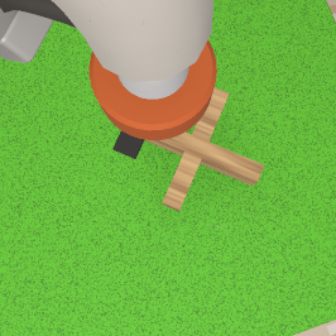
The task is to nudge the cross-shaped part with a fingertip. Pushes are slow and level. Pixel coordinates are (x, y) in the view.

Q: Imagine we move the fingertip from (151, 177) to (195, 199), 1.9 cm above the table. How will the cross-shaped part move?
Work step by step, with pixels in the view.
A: In the view, it goes mostly right.
The center of mass is at (195, 149).
The push's line passes below the center of mass.
Pushing right, below the center of mass, turns it counterclockwise.
Answer: It slides, and turns counterclockwise by about 30° (seen from above).
